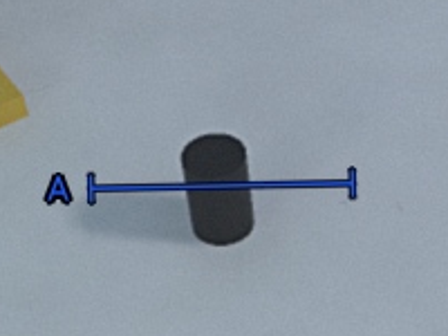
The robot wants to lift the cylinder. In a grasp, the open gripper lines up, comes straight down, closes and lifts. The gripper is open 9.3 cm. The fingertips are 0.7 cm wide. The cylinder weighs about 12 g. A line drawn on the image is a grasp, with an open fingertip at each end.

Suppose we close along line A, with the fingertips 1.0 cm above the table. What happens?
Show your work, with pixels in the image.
Open fingertips: (91, 188) and (352, 183)
Way in: clear.
The fingers overlap it by 2.3 cm from their tips.
Width at the pads: 2.1 cm
Once gripped, the pads press on it about 5° from head-on.
Weight: about 12 g
Center of mass: (218, 190), 0.9 cm horizontally from the middle of where it's gripped
The pads can hold that.
Answer: It's held firmly, and lifts cleanly.
